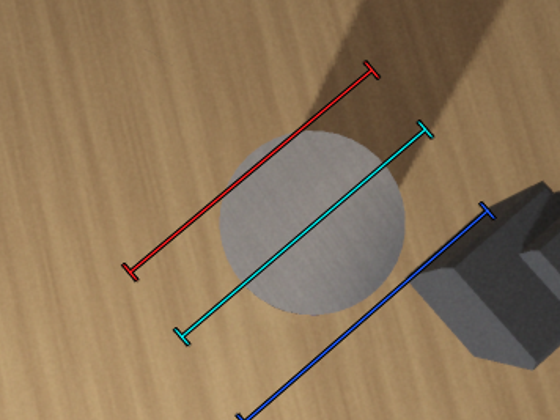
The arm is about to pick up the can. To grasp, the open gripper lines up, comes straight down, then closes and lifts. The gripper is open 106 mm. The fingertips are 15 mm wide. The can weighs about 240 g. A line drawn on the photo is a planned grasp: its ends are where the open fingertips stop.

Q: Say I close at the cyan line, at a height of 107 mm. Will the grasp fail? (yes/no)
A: no
